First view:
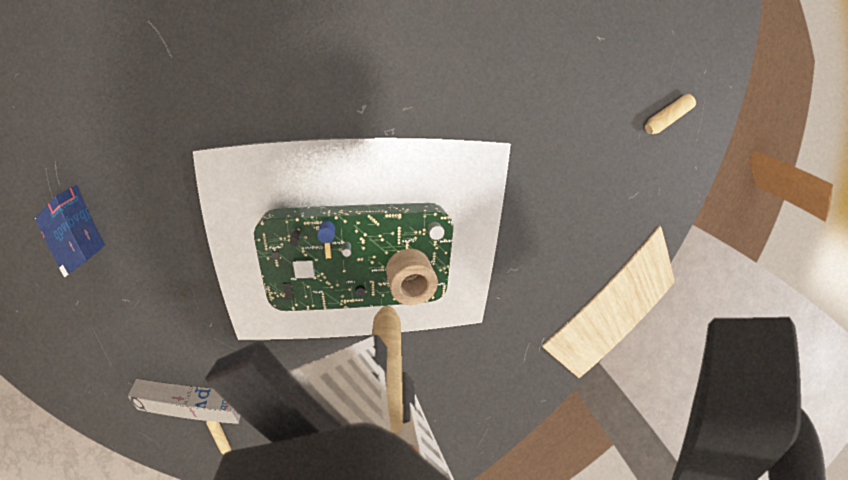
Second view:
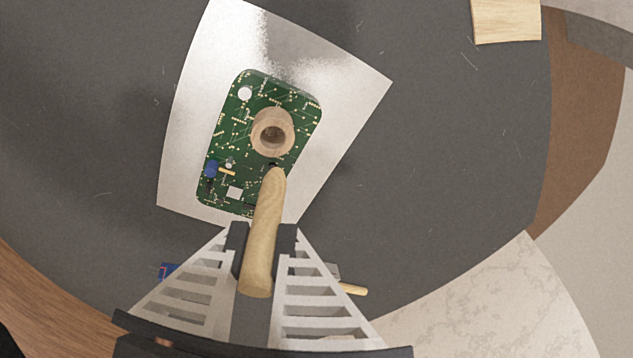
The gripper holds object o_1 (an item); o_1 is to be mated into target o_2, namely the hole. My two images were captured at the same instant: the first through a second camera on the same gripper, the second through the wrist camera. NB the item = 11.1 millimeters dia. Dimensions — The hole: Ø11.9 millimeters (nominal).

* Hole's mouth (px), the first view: (414, 286)
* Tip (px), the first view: (387, 312)
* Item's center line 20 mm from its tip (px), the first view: (385, 341)
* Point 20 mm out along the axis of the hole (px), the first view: (424, 315)
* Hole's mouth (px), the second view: (272, 138)
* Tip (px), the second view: (276, 172)
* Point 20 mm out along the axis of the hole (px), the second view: (272, 161)
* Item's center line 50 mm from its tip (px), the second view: (257, 270)
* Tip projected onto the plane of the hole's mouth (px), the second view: (276, 165)
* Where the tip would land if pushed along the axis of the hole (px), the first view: (385, 303)
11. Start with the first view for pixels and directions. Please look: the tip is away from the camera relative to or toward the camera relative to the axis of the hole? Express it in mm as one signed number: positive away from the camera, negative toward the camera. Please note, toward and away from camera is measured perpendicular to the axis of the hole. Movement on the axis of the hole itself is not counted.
4.8
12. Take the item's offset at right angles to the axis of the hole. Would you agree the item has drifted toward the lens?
No
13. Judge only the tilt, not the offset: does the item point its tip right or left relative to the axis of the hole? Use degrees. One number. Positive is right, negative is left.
7
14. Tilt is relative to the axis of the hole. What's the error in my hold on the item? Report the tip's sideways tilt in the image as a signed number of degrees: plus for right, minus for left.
7°
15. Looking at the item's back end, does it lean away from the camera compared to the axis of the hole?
No
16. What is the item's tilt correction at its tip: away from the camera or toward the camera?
The tip needs 8° toward the camera.
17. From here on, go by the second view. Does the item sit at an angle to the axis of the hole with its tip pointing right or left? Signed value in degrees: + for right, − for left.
9
